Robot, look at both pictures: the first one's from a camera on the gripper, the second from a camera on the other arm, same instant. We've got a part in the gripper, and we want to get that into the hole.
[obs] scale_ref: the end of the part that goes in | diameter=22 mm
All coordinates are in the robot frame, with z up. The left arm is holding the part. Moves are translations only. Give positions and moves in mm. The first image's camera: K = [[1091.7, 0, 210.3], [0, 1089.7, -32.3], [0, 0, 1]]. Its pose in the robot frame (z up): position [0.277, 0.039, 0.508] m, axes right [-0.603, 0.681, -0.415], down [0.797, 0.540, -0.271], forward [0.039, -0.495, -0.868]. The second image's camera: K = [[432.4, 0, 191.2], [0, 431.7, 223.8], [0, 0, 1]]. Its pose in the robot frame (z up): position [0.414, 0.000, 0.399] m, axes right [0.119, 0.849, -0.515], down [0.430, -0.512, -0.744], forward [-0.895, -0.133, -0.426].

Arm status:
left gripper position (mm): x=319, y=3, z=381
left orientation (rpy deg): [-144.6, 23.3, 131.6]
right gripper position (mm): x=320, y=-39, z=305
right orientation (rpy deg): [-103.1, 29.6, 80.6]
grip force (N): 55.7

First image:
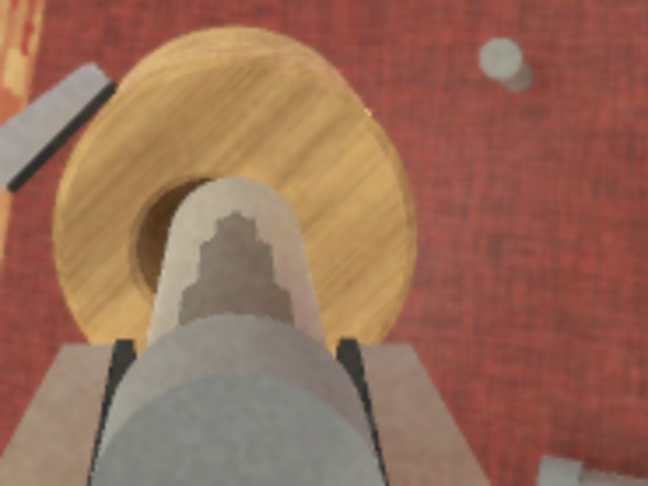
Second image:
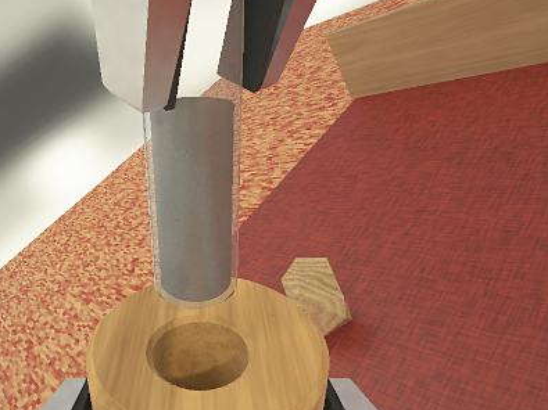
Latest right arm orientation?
[-103.1, 29.6, 80.6]
